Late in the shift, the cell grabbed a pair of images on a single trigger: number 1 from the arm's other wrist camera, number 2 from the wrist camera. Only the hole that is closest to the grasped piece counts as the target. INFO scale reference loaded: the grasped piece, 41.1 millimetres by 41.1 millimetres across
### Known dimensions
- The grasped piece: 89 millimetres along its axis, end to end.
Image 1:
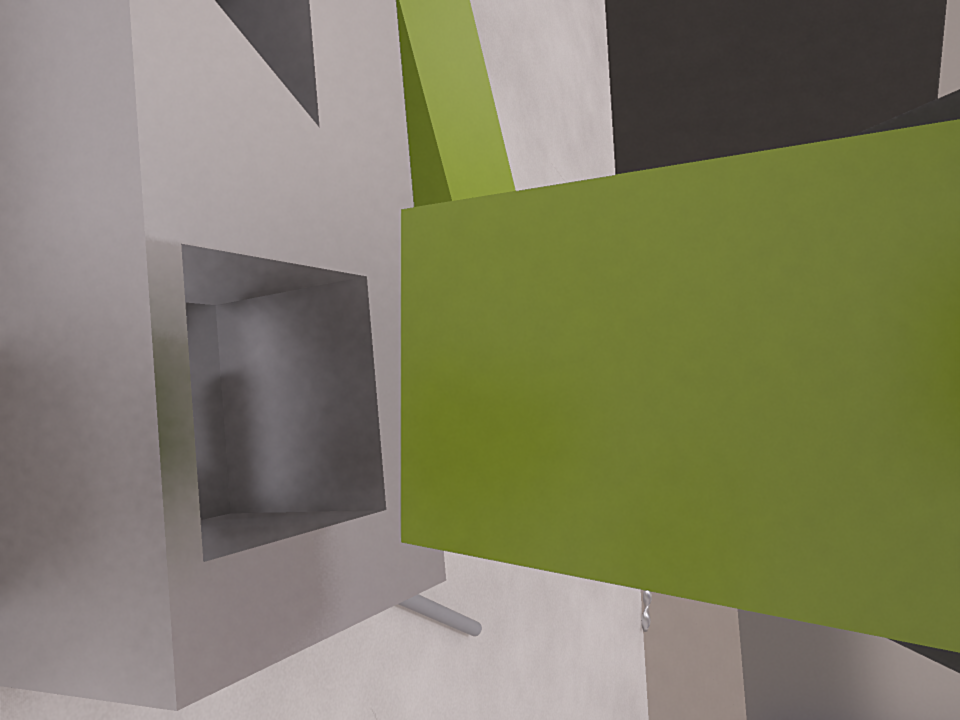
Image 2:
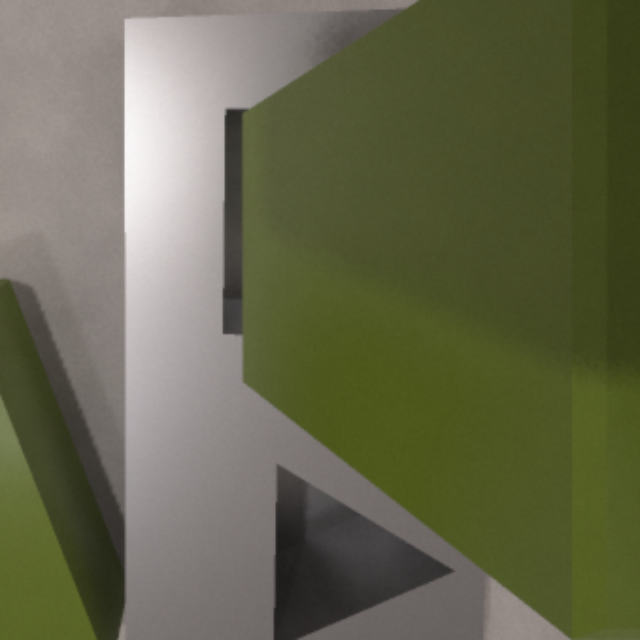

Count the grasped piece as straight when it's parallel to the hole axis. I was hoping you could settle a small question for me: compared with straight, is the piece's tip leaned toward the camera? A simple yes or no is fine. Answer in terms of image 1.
No
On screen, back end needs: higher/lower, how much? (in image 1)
Higher, 6°
